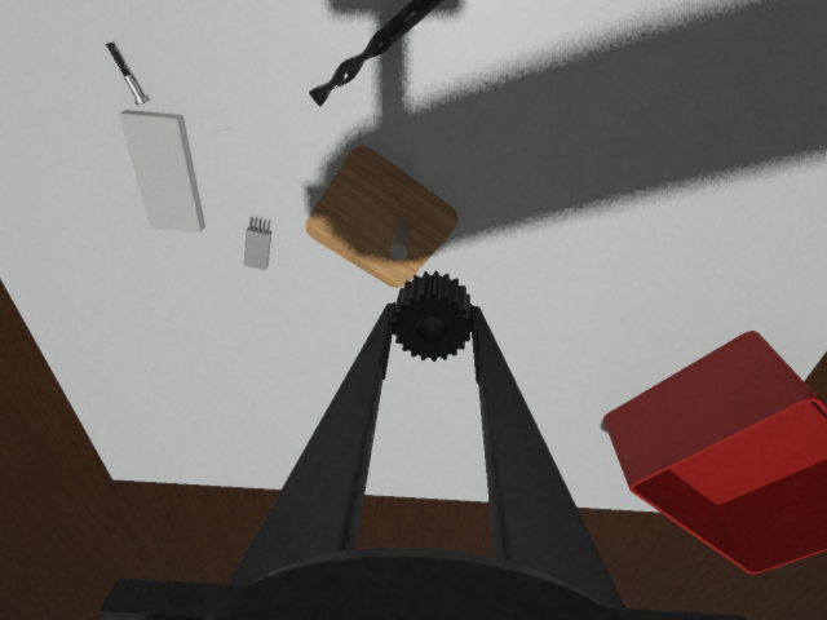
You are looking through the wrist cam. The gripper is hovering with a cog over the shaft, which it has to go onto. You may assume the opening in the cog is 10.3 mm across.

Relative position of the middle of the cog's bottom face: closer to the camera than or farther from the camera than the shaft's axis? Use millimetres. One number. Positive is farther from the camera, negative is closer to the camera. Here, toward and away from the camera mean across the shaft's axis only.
-22.0

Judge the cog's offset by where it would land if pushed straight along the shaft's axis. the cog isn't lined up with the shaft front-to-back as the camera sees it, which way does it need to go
back, away from the camera

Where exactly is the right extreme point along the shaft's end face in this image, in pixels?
(407, 252)

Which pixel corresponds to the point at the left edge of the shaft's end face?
(390, 251)

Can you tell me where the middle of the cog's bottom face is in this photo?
(433, 304)

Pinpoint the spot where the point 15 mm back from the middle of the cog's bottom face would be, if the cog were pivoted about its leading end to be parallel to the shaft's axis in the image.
(433, 328)

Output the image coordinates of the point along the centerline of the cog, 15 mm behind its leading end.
(431, 326)

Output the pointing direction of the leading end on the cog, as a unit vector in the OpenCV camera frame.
[0.09, -0.52, 0.85]

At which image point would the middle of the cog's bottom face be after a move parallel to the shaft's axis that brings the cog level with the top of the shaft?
(434, 216)

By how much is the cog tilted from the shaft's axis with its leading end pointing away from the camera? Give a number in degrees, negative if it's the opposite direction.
4
